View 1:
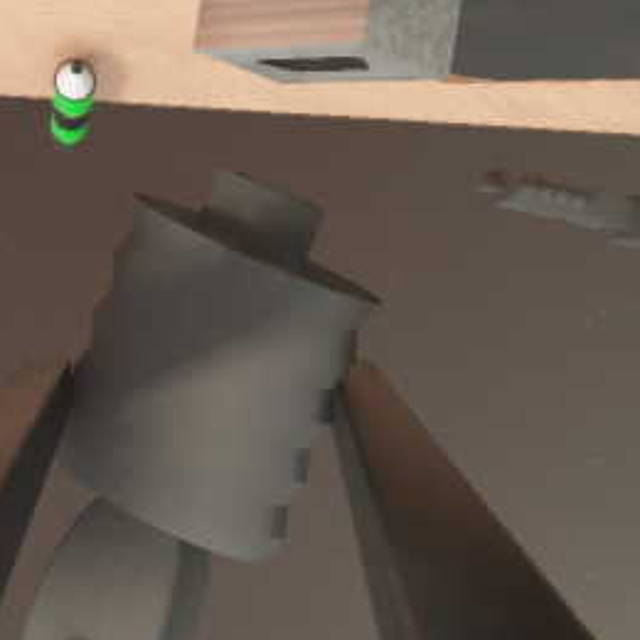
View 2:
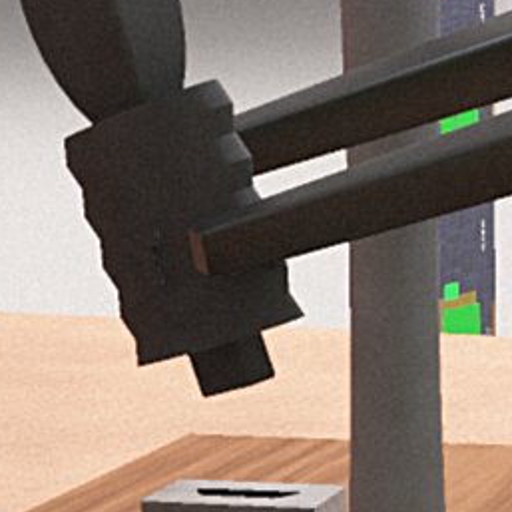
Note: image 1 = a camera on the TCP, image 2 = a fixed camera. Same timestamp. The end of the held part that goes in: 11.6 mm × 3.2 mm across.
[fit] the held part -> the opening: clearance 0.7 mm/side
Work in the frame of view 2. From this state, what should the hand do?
Swing the held part's tail end 17° right and 4° towards the camera, pivoting on its tip. Turn it 24° counterclockwise, as seen from its tail end. Shift the held part 0.7 mm right and 1.9 mm towards the camera. Then slide it straight in.
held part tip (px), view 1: (275,188)
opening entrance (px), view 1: (317,64)
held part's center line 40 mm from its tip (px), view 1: (138,554)
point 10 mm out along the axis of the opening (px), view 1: (300,169)
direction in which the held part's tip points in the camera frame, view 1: [0.35, -0.90, -0.27]
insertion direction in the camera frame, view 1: [0.16, -0.99, -0.03]
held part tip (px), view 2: (235,389)
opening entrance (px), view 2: (244,493)
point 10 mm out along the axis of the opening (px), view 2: (241,409)
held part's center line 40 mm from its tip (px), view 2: (120,60)
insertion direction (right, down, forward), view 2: [0.02, 0.97, 0.22]
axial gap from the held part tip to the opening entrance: 12.2 mm
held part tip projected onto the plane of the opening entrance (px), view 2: (238,490)
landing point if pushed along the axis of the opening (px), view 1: (296,60)
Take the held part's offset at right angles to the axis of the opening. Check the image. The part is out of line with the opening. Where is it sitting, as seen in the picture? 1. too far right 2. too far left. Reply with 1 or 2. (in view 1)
2
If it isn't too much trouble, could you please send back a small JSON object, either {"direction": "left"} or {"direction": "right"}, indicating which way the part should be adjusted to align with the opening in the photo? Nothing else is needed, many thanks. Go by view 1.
{"direction": "right"}
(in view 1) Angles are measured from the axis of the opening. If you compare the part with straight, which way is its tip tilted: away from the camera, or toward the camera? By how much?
Toward the camera, 14 degrees
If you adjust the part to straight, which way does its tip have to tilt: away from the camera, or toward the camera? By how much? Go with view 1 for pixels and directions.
Away from the camera, 14 degrees
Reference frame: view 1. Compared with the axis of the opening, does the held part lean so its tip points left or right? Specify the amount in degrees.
right, 11°
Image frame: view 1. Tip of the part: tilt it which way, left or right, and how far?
11° to the left
